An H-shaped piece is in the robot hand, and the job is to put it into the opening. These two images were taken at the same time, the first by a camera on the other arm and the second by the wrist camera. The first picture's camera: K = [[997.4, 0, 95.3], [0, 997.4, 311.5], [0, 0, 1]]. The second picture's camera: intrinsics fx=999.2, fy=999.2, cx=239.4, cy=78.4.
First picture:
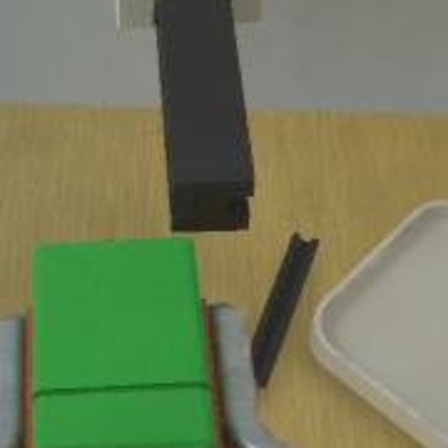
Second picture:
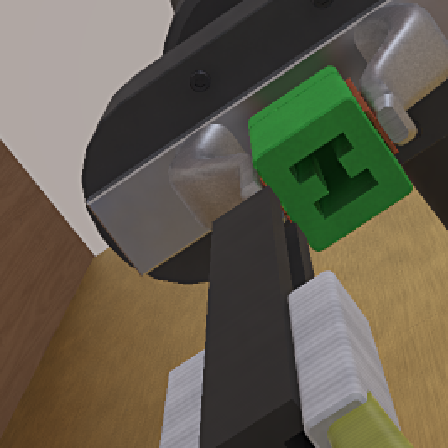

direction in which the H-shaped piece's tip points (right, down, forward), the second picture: [-0.01, -0.20, 0.98]
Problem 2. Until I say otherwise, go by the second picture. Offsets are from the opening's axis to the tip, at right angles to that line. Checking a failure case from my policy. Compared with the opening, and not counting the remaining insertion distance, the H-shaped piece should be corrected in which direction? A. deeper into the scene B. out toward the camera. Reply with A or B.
B
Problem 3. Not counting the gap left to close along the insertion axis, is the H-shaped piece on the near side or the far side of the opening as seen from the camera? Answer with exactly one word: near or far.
far
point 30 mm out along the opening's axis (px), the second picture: [356, 235]
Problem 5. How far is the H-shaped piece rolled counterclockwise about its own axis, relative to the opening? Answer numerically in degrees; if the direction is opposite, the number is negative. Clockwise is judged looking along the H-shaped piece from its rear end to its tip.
0
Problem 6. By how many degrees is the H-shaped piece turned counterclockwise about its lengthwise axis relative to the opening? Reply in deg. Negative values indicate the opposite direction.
0
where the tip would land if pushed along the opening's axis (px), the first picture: [219, 268]
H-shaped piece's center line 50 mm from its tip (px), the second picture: [270, 375]
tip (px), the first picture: [212, 207]
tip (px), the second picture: [259, 229]
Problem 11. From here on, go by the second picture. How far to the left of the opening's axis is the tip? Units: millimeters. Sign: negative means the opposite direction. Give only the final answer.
15
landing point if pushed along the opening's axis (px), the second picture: [257, 209]
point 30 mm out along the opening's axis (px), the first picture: [106, 127]
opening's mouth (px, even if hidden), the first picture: [114, 284]
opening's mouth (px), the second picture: [333, 176]
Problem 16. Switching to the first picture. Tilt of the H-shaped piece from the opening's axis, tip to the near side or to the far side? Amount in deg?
0°
